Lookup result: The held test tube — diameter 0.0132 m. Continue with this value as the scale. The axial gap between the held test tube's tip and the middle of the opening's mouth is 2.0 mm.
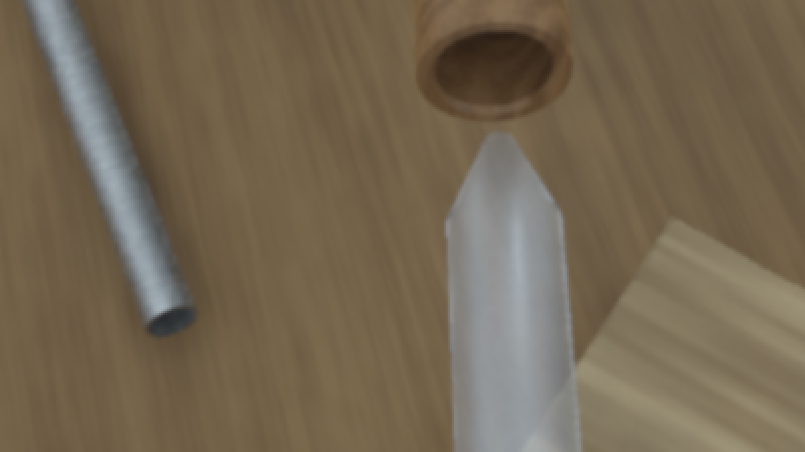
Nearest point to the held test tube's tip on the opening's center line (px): (494, 88)
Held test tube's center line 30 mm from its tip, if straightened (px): (512, 360)
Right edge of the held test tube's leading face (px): (513, 138)
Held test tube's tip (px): (499, 139)
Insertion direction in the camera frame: [0.02, -0.86, 0.51]
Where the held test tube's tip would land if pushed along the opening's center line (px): (498, 126)
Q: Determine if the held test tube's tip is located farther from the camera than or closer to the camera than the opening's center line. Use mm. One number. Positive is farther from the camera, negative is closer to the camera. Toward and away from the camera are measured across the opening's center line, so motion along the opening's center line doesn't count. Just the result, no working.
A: 9.9
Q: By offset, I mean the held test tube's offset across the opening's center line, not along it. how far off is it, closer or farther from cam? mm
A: farther, 9.9 mm
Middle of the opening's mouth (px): (494, 74)
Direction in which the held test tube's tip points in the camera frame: [0.02, -0.86, 0.51]
